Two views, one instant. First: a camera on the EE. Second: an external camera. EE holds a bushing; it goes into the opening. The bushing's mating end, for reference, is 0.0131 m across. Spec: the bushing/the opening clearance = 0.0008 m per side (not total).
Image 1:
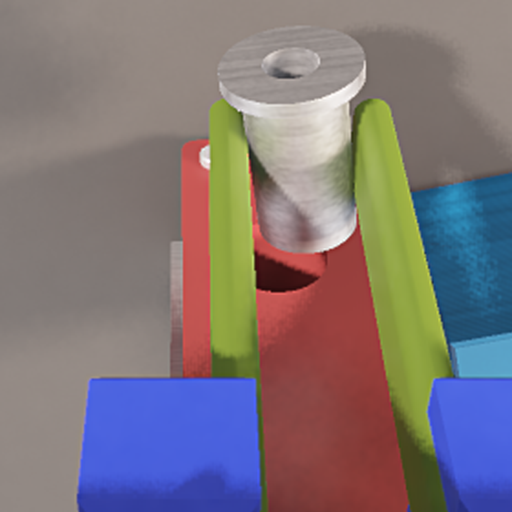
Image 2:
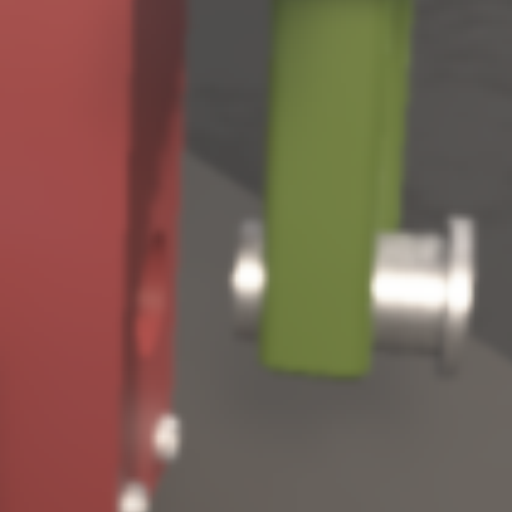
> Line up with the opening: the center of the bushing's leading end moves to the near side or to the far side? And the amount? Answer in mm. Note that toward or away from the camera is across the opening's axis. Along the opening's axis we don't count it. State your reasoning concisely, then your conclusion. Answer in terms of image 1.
Image 1: tip at (307, 220), opening at (275, 255)
Image 2: tip at (238, 280), opening at (152, 293)
Let g be the gap along the axis, d the offset away from image 1's camera, and s the offset to the right in image 1
s ≈ 4.0 mm
In image 1 it looks 5.0 mm out along the axis: 0.74 g + 0.67 d - 0.01 s = 5.0
In image 2 it looks -2.7 mm across the axis (down is positive): 0.95 d + 0.3 s = -2.7
Solving: g = 10.5 mm, d = -4.1 mm
=> Far side, 4.1 mm
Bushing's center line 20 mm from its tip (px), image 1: (294, 95)
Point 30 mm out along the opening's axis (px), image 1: (285, 79)
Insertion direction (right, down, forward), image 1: [0.00, 0.80, 0.60]
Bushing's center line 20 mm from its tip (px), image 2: (419, 295)
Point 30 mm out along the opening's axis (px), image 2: (414, 326)
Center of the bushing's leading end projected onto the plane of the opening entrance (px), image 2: (146, 269)
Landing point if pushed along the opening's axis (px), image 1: (302, 277)

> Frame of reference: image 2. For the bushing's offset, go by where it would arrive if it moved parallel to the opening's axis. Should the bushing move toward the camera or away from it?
away

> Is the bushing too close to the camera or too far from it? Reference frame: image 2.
Too close
